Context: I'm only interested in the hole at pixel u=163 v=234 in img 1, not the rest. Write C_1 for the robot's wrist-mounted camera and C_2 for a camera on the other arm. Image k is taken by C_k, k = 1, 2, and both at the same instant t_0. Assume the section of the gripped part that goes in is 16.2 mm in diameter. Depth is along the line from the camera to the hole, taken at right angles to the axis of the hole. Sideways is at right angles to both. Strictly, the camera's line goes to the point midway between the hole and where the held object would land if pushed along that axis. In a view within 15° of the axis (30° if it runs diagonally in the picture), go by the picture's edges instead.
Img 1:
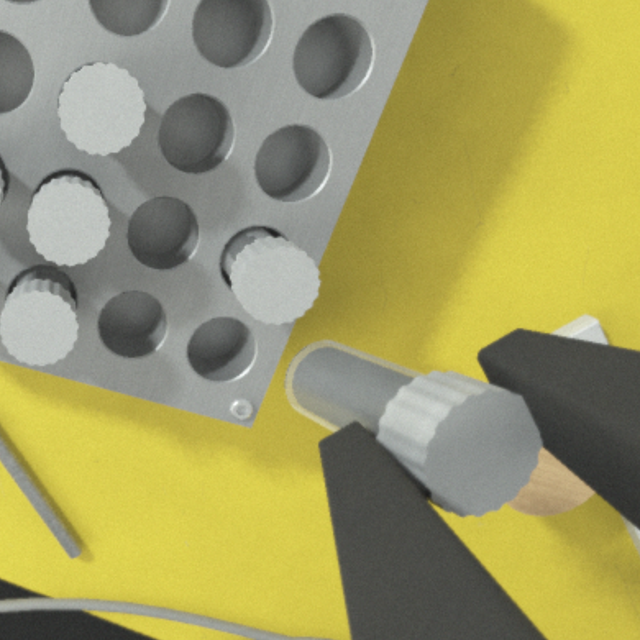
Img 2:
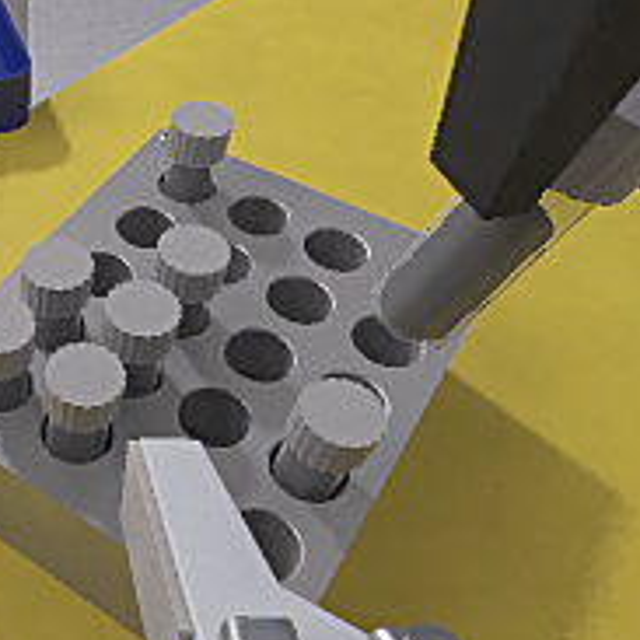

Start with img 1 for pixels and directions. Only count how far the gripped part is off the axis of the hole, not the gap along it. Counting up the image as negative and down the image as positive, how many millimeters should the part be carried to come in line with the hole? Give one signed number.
-15.9 mm
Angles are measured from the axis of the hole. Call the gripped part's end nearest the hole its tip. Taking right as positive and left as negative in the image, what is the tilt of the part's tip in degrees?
-13°
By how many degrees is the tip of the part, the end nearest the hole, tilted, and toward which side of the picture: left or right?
13° to the left
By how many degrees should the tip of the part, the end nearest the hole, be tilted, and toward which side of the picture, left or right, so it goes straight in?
13° to the right
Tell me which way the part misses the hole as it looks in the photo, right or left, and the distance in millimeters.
Right, 24.8 millimeters
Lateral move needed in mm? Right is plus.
-24.8 mm
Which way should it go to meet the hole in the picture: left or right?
Left
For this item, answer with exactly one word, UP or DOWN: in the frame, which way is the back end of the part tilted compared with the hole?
UP
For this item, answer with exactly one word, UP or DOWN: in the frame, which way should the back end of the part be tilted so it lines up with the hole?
DOWN
